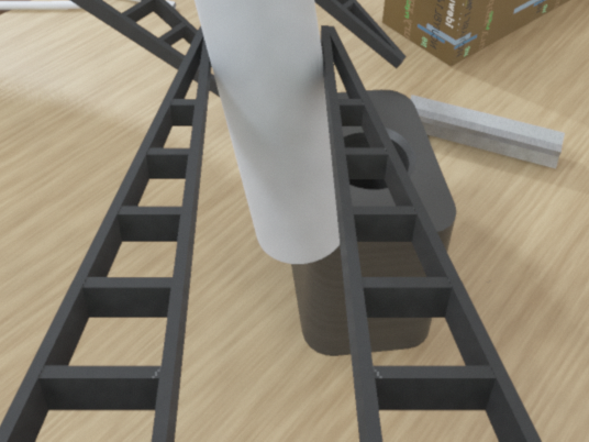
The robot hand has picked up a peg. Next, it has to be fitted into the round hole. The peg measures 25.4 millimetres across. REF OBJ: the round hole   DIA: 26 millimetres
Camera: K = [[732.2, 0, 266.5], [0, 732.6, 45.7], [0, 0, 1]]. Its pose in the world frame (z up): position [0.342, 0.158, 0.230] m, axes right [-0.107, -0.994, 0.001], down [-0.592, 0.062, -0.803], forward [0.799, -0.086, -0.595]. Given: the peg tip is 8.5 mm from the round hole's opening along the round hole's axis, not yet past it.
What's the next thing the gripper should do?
Swing the peg's tail end 9° right, pivoting on its tip. Shift the peg 18.4 mm right and 38.8 mm farther from the camera. Then slide it straight in.

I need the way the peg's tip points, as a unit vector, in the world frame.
[-0.01, -0.16, -0.99]

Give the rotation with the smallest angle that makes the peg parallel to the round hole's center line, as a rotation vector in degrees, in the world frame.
[9, -1, 0]

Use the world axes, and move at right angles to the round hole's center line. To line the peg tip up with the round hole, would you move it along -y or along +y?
-y

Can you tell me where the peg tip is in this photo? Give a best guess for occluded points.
(301, 225)

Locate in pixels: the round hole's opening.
(369, 155)

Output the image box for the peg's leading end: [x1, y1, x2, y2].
[256, 190, 346, 263]

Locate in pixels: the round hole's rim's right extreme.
(409, 159)

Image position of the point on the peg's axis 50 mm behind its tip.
(273, 89)

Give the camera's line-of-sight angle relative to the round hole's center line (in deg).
46°

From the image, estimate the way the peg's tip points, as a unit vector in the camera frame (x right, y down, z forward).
[0.16, 0.79, 0.59]

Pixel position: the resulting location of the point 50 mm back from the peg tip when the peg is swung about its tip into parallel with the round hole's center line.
(307, 87)

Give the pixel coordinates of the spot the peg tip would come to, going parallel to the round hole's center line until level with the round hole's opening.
(300, 245)

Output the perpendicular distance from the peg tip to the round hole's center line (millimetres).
43.0 mm
